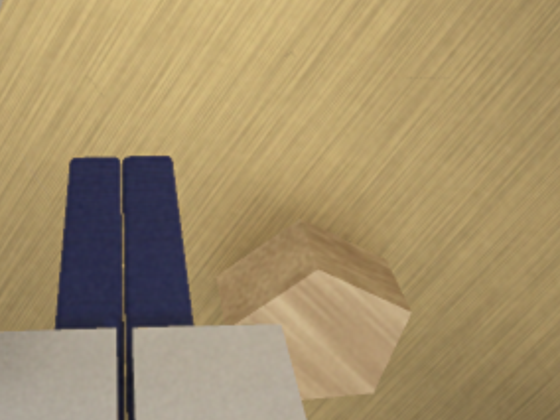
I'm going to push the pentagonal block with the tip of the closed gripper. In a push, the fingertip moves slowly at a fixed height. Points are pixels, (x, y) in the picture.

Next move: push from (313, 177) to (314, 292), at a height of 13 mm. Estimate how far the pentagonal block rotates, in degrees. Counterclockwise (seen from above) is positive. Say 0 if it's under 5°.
0
